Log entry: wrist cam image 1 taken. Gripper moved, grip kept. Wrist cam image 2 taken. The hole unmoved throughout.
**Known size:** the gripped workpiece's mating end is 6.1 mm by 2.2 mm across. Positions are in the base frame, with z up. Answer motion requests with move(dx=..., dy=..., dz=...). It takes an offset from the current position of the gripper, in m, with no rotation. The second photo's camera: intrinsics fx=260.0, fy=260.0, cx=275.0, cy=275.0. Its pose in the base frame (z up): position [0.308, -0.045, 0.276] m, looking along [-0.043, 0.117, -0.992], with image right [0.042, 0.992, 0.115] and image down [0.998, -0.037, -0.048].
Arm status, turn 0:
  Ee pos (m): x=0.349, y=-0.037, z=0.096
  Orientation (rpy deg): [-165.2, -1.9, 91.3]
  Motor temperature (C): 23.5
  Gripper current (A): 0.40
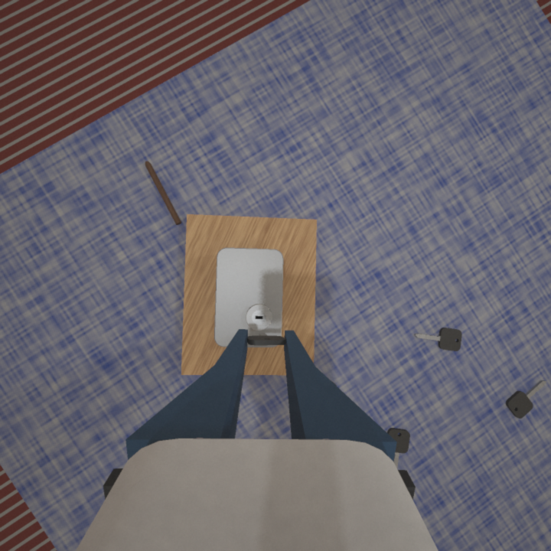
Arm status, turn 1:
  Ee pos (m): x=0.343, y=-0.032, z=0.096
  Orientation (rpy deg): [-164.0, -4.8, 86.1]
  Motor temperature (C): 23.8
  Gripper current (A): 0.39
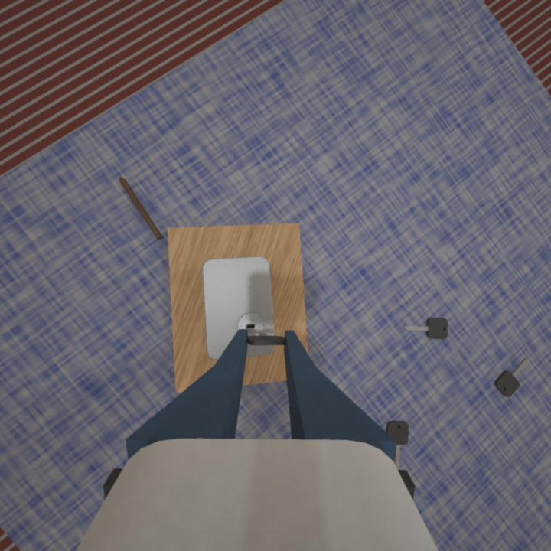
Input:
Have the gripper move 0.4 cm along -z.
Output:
move(dx=0.000, dy=0.000, dz=-0.004)
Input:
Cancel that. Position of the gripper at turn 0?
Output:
x=0.349, y=-0.037, z=0.096
